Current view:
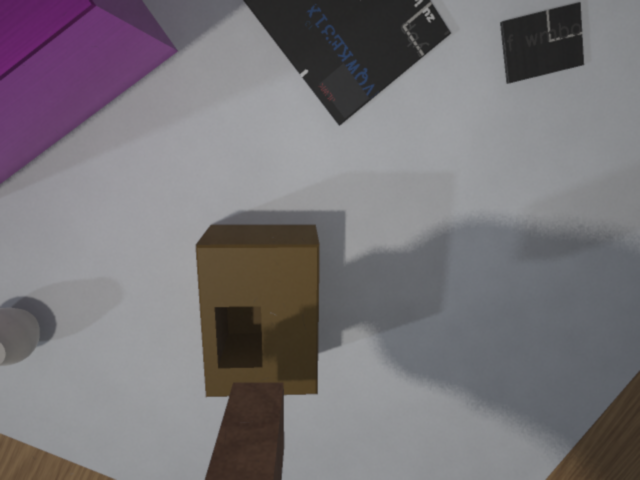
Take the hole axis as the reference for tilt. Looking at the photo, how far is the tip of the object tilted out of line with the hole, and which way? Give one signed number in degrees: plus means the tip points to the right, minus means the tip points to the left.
2°

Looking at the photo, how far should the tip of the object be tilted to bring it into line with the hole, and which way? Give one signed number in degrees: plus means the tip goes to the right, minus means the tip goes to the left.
-2°

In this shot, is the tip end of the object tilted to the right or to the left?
It's tilted to the right.

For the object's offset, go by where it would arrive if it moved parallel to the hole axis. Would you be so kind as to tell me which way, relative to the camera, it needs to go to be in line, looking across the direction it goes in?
Toward the camera

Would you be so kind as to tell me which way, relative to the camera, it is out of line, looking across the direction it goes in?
Away from the camera

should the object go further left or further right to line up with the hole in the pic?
further left

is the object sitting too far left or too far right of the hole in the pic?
too far right

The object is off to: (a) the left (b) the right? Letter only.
b
